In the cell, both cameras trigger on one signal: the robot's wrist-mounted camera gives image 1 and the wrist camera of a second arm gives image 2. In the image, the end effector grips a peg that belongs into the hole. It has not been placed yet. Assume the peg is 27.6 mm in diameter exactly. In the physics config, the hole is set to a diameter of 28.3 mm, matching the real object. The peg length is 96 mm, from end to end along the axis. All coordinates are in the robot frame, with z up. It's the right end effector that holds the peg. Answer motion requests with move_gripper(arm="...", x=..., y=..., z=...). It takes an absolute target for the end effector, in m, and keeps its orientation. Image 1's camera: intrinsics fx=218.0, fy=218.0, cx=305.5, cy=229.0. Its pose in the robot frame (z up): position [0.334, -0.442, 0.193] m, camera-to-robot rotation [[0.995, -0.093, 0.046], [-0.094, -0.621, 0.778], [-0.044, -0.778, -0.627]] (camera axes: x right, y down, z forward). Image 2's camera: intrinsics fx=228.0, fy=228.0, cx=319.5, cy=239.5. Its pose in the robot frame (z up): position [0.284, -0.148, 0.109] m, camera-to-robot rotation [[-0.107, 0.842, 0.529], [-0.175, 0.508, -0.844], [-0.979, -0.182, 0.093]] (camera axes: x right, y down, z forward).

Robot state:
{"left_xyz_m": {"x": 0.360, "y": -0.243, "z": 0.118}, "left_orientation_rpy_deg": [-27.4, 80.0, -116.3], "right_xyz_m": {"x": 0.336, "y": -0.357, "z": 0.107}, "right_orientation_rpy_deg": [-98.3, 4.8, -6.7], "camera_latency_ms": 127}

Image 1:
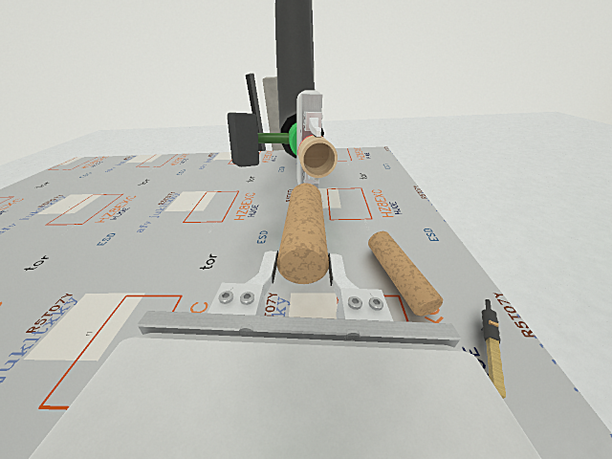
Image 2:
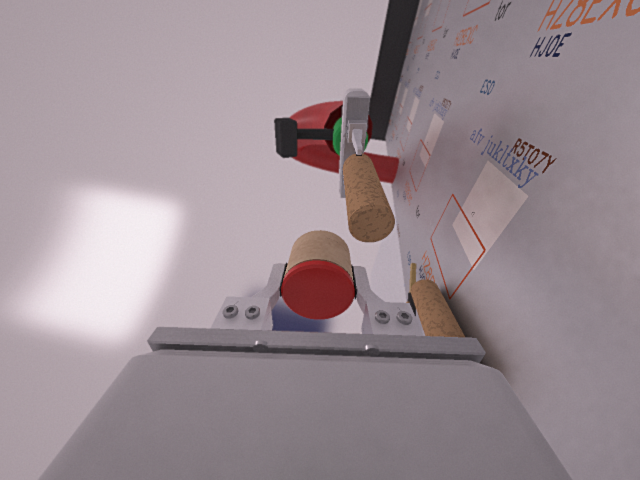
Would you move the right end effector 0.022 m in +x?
move_gripper(arm="right", x=0.358, y=-0.357, z=0.107)
